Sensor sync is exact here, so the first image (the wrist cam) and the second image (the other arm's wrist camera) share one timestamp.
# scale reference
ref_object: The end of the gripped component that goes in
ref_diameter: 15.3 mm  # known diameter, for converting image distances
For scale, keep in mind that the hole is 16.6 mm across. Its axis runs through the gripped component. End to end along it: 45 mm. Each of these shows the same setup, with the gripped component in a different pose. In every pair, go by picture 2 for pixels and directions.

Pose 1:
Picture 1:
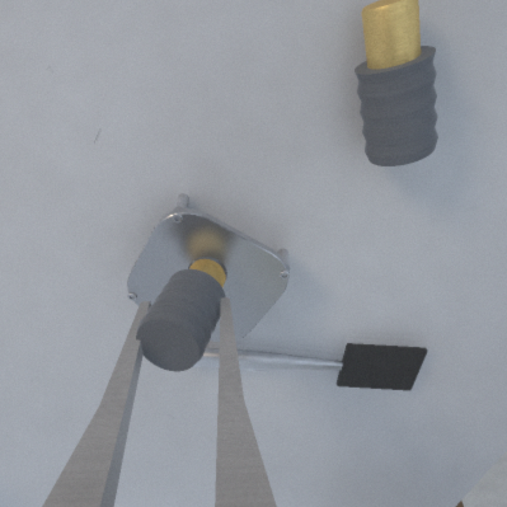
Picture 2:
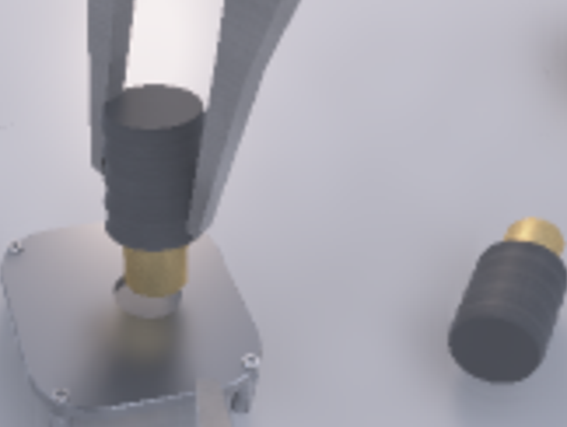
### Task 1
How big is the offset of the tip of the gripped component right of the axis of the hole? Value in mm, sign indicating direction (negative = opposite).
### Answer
2
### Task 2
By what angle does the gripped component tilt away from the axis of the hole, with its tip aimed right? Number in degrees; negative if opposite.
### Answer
6

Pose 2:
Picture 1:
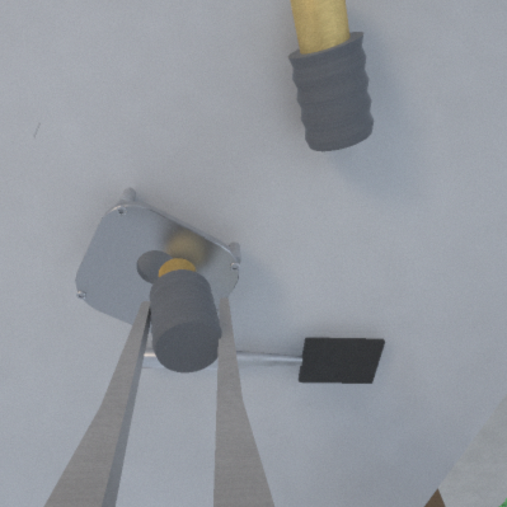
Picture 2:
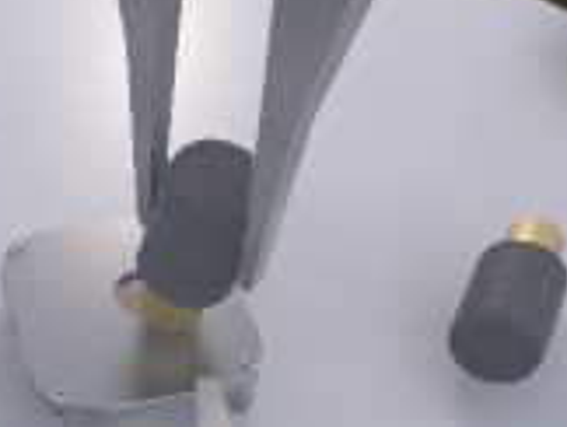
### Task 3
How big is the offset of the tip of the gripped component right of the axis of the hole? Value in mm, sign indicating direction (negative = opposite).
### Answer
6
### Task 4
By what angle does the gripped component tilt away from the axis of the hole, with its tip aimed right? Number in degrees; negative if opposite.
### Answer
-9

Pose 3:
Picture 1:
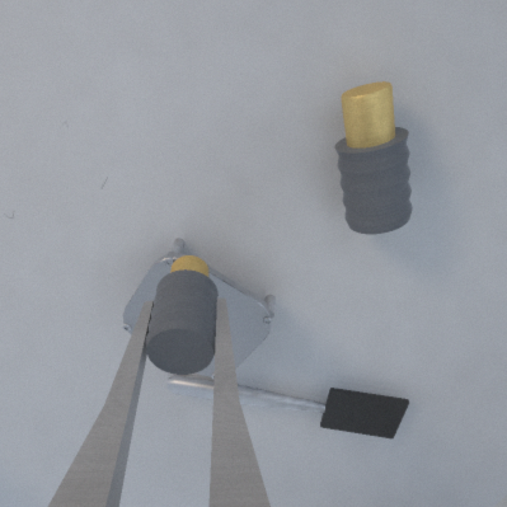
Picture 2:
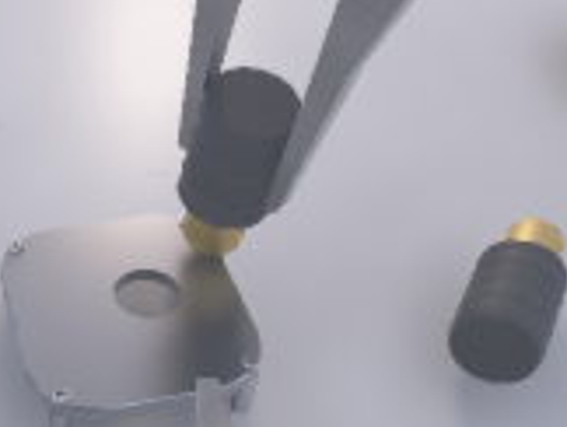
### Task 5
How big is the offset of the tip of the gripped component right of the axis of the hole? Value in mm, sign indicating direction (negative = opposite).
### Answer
14
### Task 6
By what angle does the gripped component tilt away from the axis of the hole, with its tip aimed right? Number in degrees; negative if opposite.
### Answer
-6

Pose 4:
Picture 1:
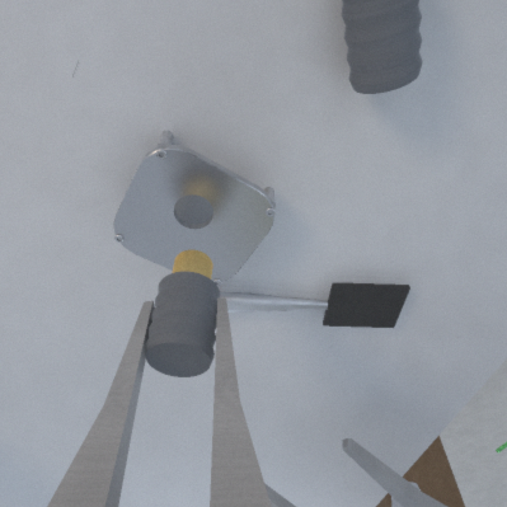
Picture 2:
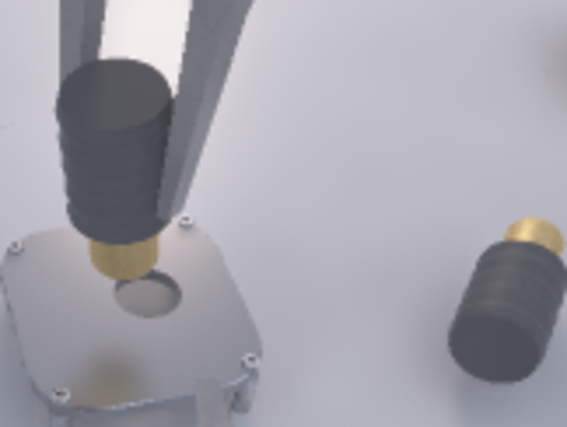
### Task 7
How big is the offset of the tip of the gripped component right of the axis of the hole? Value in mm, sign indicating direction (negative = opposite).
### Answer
-6
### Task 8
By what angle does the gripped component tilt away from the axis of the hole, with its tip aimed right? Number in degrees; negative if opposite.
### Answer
6

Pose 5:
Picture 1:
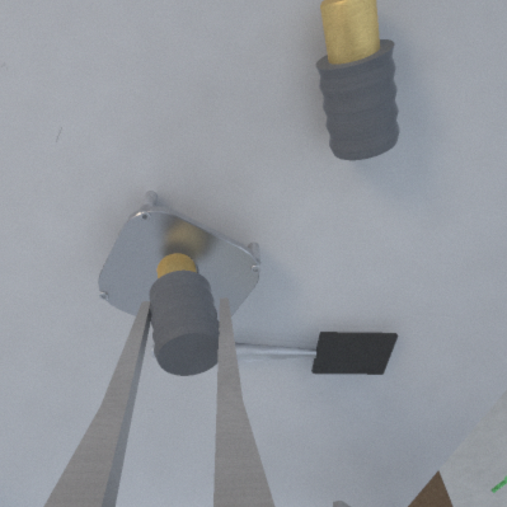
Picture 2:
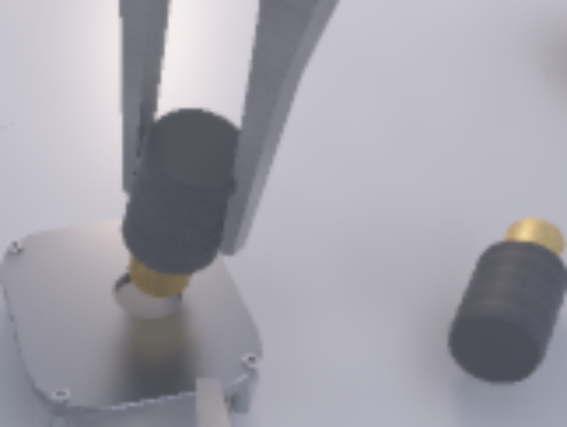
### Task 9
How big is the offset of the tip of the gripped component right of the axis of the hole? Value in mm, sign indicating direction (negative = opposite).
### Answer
2
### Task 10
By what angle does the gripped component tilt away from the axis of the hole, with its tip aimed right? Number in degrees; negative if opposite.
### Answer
-6
